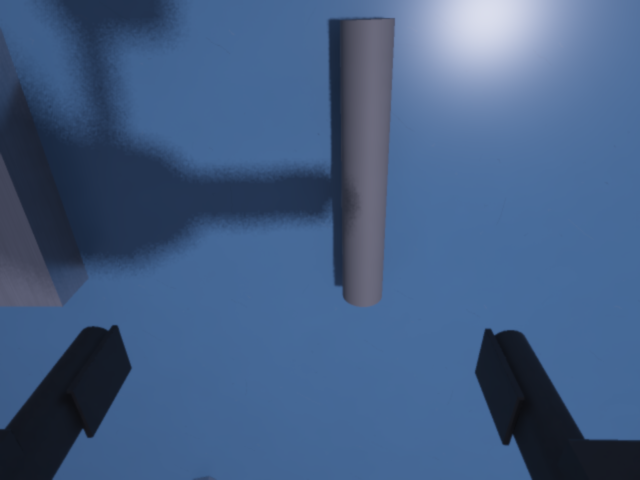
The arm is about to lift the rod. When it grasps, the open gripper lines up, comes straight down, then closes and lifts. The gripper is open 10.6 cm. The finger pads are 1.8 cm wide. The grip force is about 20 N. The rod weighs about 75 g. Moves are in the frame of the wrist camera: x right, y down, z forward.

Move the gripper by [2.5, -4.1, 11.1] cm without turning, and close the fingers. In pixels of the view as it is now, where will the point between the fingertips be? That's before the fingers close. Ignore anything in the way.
[353, 224]

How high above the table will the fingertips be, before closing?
2.4 cm

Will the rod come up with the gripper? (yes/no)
no

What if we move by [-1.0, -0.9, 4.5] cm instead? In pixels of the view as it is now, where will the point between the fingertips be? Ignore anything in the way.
[282, 296]

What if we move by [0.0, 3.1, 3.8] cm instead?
[304, 402]
